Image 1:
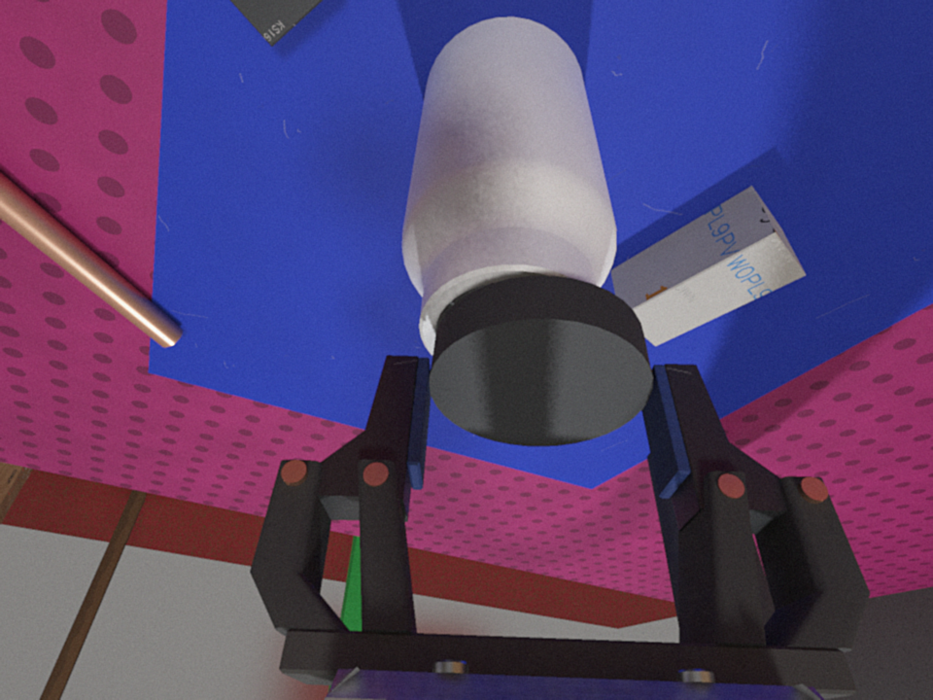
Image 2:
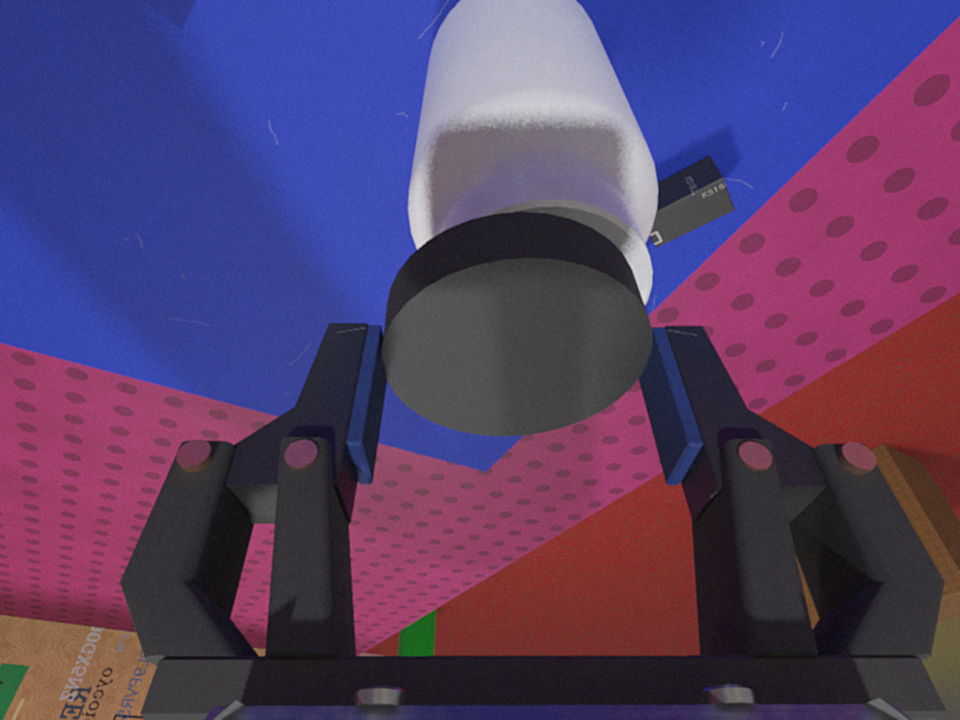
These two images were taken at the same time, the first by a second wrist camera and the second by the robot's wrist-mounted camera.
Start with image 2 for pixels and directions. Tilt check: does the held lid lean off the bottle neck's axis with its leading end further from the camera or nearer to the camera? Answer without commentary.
Nearer

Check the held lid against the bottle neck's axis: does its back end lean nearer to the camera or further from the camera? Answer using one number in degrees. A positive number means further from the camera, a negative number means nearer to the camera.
2
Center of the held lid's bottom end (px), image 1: (537, 350)
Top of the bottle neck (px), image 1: (509, 334)
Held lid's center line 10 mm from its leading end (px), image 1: (537, 384)
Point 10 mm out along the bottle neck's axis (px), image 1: (510, 367)
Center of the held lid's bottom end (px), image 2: (511, 317)
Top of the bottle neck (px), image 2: (541, 298)
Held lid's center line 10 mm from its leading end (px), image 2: (515, 354)
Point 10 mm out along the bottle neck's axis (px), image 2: (545, 332)
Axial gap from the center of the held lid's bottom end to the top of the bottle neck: 5.2 mm
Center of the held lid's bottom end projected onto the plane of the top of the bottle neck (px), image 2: (510, 299)
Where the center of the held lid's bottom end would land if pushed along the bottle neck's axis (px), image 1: (535, 334)

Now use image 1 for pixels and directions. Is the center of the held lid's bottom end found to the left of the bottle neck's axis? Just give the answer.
No

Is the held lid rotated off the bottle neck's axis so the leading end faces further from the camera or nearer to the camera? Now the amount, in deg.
1° further
